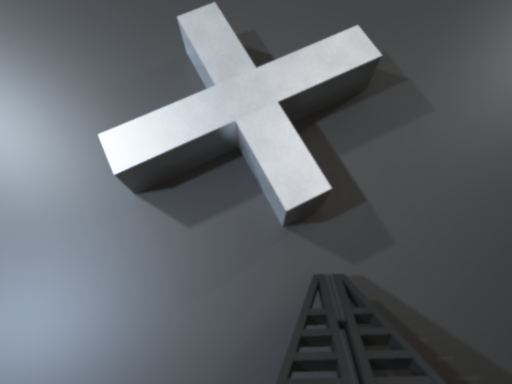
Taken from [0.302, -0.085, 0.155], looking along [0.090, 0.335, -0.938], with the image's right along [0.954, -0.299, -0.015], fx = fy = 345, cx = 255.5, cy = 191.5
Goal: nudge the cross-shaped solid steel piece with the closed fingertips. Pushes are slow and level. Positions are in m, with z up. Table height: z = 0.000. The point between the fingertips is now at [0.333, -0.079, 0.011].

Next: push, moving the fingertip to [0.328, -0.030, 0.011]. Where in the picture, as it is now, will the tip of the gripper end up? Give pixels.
[278, 177]

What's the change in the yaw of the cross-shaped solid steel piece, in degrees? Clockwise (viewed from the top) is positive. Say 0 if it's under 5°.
0
